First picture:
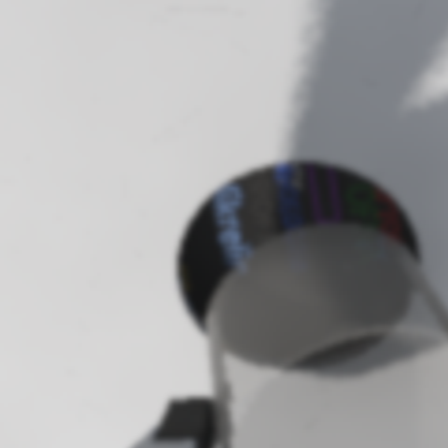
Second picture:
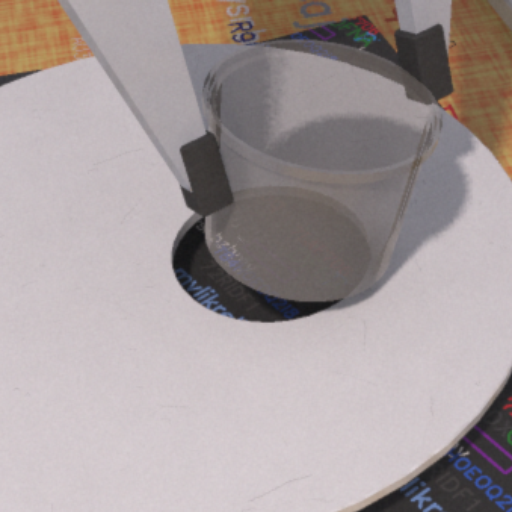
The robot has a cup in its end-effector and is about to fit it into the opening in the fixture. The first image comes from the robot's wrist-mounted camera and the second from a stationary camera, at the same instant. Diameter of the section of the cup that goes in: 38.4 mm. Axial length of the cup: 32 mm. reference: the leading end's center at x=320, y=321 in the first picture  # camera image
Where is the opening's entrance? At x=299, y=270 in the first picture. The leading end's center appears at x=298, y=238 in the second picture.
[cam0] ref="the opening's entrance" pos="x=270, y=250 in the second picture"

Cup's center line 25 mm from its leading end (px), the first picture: x=356, y=421
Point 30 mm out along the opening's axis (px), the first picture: x=304, y=380
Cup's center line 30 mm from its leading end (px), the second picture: x=321, y=112
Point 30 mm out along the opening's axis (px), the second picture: x=264, y=134
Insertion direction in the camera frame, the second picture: [0.05, 0.67, 0.74]
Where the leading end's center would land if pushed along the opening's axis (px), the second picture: x=299, y=261
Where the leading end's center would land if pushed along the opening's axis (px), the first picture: x=318, y=300
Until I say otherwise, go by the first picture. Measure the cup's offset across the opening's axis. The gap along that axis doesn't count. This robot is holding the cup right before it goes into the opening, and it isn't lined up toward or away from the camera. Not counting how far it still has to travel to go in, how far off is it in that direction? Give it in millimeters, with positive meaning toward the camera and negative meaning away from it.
-6.3 mm
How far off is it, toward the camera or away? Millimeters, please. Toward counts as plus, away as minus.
-6.3 mm
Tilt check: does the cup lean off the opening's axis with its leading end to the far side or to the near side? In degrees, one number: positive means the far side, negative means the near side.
-2
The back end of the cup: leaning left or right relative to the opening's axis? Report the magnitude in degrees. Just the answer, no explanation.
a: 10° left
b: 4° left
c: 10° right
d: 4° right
c
